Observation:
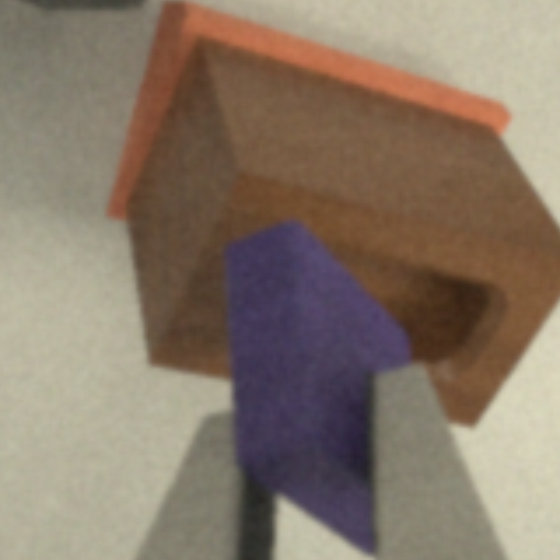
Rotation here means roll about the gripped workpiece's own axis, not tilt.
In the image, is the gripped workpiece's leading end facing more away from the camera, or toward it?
Away
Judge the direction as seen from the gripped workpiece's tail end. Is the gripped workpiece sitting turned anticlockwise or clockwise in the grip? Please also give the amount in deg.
Anticlockwise, 13 degrees
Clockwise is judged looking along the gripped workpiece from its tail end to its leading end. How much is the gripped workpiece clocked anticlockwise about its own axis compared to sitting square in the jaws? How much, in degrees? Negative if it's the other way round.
+13
